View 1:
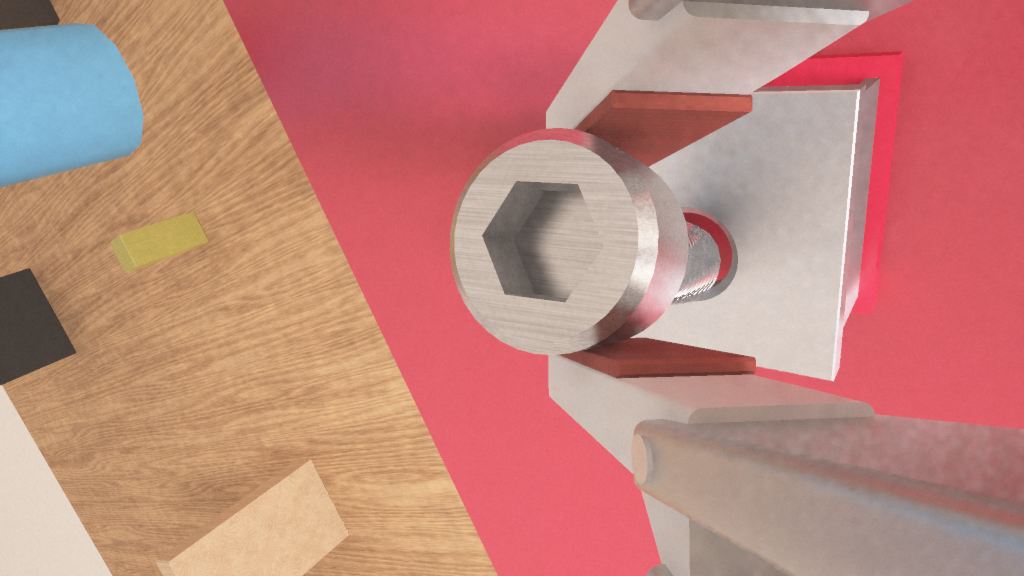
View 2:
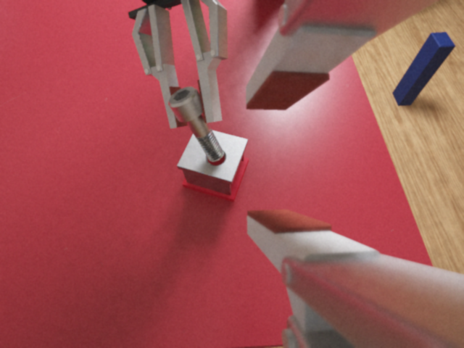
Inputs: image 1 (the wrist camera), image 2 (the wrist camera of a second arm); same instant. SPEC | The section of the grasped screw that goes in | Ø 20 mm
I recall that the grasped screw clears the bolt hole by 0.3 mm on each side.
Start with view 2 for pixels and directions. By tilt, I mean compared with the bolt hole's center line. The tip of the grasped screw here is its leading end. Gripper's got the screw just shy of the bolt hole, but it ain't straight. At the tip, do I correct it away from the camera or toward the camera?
Away
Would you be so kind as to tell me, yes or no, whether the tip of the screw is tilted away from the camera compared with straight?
No
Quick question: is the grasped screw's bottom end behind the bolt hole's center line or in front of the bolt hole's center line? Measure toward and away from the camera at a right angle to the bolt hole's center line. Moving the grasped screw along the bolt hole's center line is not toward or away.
In front
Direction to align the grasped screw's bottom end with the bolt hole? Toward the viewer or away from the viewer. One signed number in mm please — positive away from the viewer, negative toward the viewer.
+0.8
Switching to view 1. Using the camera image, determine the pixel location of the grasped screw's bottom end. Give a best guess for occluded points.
[679, 263]
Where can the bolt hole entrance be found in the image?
[687, 255]
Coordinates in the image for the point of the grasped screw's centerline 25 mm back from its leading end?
[652, 258]
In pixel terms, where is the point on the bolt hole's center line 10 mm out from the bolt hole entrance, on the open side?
[672, 269]
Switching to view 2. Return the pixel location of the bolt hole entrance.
[216, 157]
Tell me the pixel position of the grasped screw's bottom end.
[216, 155]
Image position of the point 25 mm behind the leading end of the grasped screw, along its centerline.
[207, 139]
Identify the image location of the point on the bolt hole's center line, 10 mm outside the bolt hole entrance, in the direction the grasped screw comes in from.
[215, 152]
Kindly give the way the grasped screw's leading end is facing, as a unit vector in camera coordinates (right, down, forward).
[0.36, 0.65, 0.68]
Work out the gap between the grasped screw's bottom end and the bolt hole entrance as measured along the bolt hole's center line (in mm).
3.8 mm
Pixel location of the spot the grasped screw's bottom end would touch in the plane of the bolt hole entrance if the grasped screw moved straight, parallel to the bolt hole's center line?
[216, 157]
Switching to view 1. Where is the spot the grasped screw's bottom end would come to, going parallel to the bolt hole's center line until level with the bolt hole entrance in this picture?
[685, 257]
